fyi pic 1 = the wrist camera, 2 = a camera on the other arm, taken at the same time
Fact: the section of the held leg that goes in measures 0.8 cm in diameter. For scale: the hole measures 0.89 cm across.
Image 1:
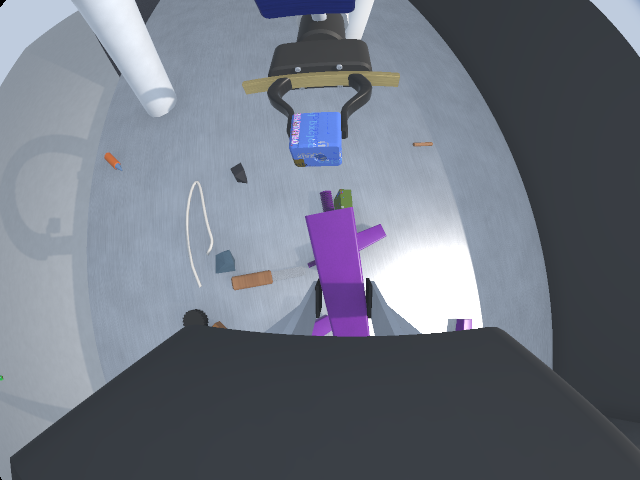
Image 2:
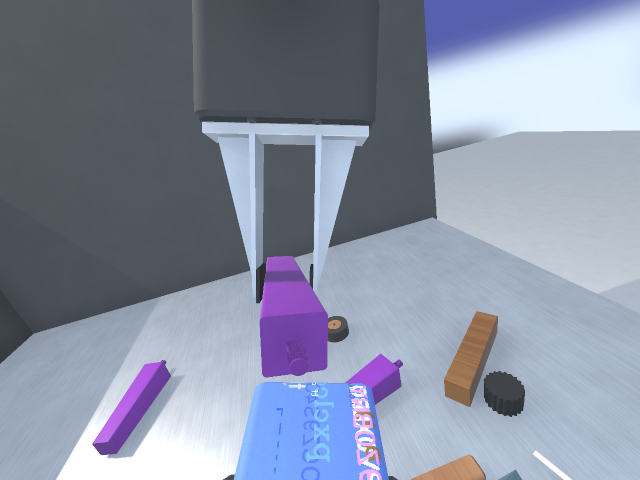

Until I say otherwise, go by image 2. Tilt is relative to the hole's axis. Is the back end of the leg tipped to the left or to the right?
left
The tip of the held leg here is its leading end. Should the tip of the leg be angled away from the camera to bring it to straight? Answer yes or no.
yes
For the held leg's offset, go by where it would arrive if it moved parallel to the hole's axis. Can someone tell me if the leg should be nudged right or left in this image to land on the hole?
It should be nudged right.
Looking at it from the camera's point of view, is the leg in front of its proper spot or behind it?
behind
